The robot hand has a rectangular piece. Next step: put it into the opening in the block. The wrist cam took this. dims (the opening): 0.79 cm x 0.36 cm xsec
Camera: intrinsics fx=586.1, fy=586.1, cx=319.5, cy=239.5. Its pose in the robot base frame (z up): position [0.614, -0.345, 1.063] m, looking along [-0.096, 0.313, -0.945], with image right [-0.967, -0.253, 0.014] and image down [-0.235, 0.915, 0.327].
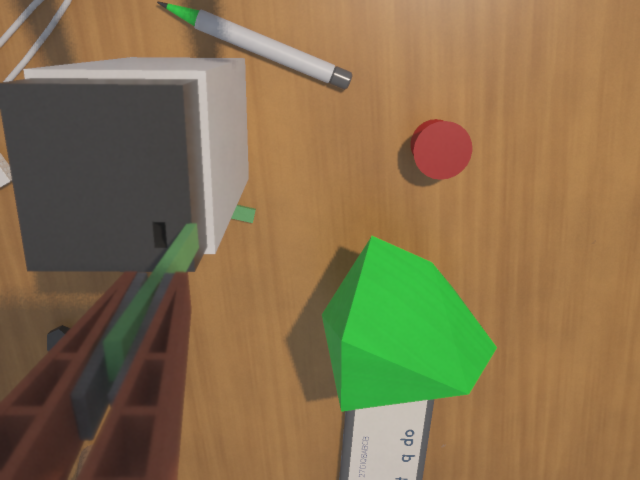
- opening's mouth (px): [159, 235]
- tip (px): [192, 235]
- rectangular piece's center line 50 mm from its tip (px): [150, 303]
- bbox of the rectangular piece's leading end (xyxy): [186, 223, 198, 248]
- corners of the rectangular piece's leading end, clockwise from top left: [186, 223], [196, 223], [198, 247], [188, 248]
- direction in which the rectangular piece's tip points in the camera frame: [-0.04, -0.28, 0.96]
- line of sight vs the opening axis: 23°
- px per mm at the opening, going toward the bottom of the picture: 3.3
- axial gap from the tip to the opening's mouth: 2 mm
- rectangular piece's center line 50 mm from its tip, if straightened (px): [145, 314]
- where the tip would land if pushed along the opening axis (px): [194, 233]
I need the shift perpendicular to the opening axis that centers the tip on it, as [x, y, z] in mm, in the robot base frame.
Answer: [9.4, 3.0, 0.0]
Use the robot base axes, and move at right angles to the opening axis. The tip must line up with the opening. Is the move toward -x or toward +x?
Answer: +x
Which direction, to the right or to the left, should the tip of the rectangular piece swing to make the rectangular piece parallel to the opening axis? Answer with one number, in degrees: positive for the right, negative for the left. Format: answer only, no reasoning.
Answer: 1
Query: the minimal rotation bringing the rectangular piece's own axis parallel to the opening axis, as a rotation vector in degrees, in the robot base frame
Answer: [-3, 1, 0]
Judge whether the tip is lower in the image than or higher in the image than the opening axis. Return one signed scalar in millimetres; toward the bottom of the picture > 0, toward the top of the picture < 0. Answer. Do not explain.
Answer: 0
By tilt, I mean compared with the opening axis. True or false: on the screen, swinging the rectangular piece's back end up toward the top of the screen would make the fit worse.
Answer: True
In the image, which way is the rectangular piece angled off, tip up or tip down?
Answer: Tip down
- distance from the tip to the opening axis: 10 mm
